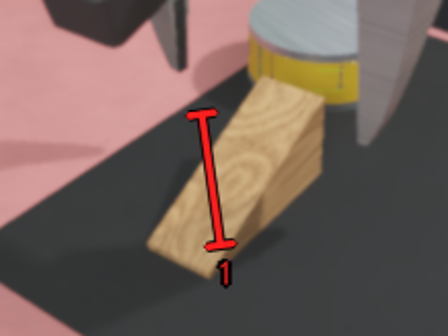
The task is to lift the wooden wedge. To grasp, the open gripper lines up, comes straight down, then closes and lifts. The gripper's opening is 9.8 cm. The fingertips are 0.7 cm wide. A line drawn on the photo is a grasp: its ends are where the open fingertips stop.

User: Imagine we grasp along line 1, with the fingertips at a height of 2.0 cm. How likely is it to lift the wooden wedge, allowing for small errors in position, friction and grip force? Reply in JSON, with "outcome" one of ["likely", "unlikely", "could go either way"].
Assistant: {"outcome": "unlikely"}
